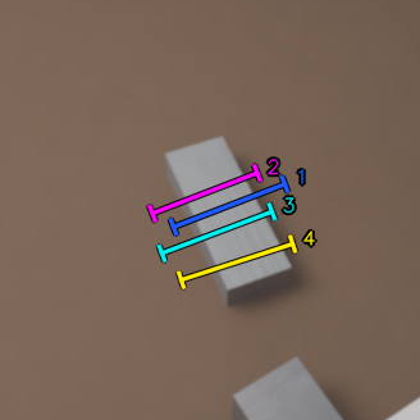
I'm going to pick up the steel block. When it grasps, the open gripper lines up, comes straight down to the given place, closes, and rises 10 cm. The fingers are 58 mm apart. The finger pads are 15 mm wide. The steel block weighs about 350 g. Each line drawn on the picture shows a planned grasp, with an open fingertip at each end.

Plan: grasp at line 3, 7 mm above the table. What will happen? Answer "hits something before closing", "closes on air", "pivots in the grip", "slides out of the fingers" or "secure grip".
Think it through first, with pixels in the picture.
Open fingertips: (161, 253) and (271, 211)
Way in: clear.
The fingers overlap it by 10 mm from their tips.
Width at the pads: 30 mm
Once gripped, the pads press on it head-on.
Weight: about 350 g
Center of mass: (224, 217), 5 mm horizontally from the middle of where it's gripped
The pads can hold that.
Answer: secure grip
